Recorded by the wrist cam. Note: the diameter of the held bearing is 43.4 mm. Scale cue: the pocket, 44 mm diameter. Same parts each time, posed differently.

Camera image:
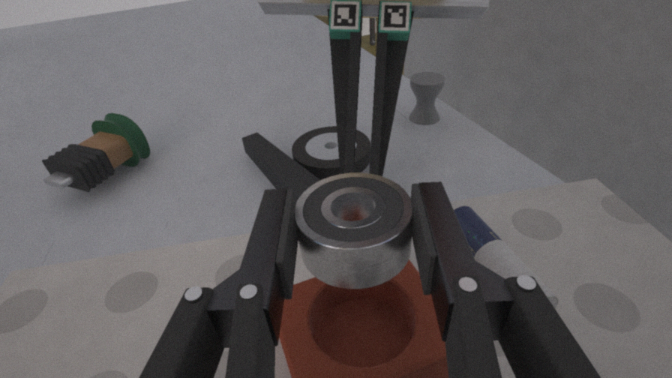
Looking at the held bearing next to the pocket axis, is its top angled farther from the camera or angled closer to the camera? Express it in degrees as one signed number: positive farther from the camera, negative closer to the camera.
1
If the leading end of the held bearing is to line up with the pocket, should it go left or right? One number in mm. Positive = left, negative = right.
-1.2
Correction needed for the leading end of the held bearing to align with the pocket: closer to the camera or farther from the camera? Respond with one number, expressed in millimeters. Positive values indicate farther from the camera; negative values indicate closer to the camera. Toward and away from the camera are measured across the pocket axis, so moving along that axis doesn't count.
-12.7
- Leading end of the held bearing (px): (355, 244)
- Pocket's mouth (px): (361, 314)
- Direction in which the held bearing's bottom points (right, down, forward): [0.08, 0.80, 0.60]

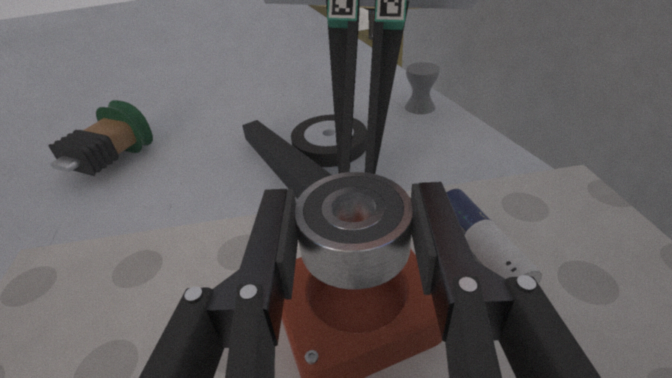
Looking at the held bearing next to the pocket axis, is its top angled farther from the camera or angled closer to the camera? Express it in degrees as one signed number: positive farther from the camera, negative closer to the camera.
0
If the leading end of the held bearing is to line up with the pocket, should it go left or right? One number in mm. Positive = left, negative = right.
0.0
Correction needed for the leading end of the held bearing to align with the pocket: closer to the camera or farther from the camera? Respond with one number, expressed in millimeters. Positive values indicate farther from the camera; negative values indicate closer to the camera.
0.0
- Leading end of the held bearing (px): (354, 244)
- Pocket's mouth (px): (356, 286)
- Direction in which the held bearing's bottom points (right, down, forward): [0.06, 0.78, 0.63]

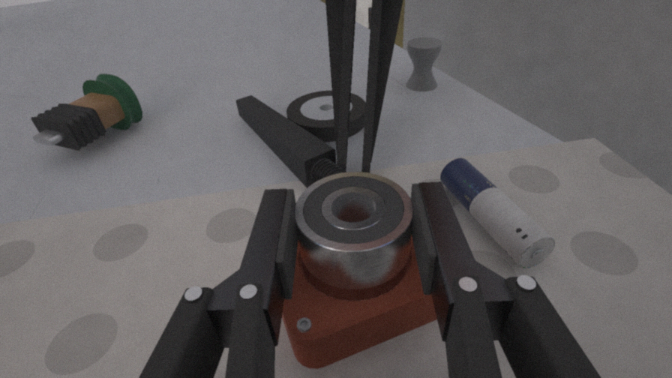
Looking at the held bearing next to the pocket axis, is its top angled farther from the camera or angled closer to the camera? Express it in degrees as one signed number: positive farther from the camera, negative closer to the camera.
0
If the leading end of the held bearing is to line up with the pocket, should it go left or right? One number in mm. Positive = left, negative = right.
0.3
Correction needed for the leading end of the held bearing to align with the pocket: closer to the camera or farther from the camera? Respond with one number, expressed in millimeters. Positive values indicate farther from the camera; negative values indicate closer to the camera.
0.0
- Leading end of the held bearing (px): (354, 244)
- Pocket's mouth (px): (354, 253)
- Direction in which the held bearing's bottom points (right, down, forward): [0.06, 0.78, 0.63]

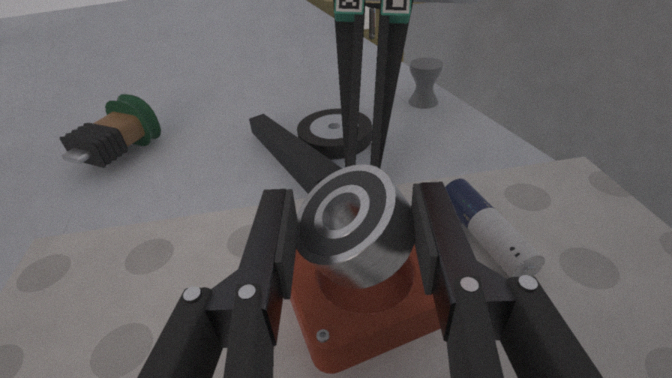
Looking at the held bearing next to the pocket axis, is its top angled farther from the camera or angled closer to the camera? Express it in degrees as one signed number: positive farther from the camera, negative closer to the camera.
-10
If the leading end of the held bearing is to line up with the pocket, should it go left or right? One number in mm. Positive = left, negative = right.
0.7
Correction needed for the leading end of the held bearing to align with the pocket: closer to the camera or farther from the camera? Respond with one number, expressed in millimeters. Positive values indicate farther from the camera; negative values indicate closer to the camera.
5.6
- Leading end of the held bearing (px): (366, 237)
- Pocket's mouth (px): (365, 270)
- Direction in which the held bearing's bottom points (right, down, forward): [0.52, 0.57, 0.63]

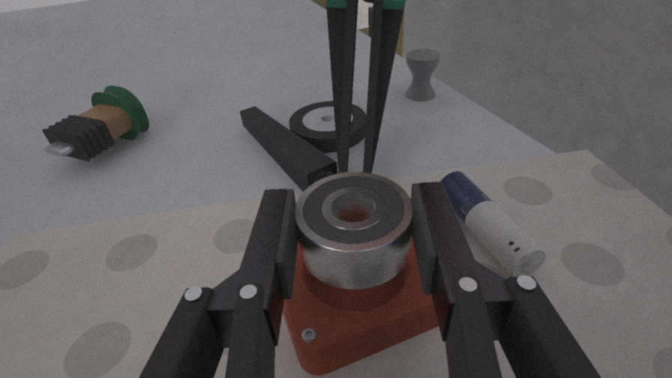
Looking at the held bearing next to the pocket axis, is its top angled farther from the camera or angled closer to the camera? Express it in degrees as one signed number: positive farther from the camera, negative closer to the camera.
0
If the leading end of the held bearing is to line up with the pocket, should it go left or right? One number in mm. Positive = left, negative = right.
0.1
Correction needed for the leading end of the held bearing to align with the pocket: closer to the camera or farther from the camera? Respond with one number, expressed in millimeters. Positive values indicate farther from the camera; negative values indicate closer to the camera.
2.7
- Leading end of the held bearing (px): (354, 244)
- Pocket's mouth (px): (355, 265)
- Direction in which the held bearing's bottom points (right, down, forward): [0.06, 0.78, 0.63]
